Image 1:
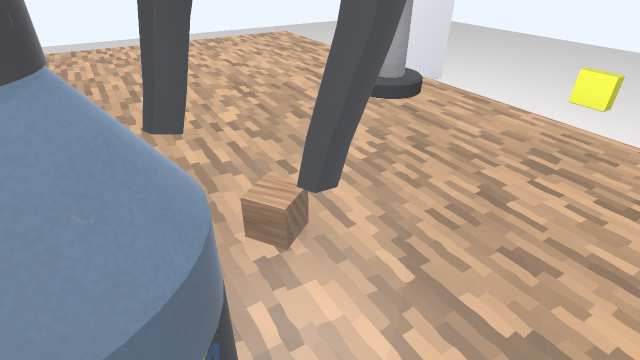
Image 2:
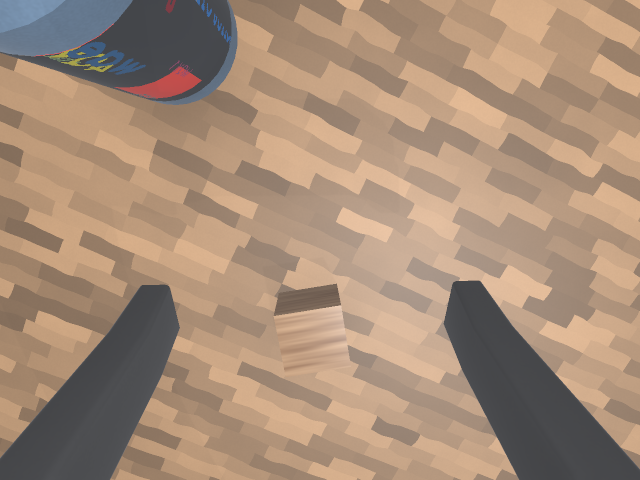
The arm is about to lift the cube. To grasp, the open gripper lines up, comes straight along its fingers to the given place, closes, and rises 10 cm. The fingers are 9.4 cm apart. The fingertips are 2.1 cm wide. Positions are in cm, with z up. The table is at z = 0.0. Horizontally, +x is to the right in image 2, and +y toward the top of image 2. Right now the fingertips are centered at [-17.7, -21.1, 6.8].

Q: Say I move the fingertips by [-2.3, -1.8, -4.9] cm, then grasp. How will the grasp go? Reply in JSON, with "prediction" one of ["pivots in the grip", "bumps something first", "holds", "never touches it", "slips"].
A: {"prediction": "holds"}

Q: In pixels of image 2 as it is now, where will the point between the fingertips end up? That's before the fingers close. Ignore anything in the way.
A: [264, 303]

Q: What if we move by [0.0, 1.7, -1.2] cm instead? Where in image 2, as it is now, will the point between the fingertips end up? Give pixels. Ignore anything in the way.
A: [312, 250]

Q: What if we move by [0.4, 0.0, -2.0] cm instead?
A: [321, 287]

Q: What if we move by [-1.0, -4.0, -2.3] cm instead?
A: [288, 376]

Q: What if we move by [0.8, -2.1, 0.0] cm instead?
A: [333, 362]
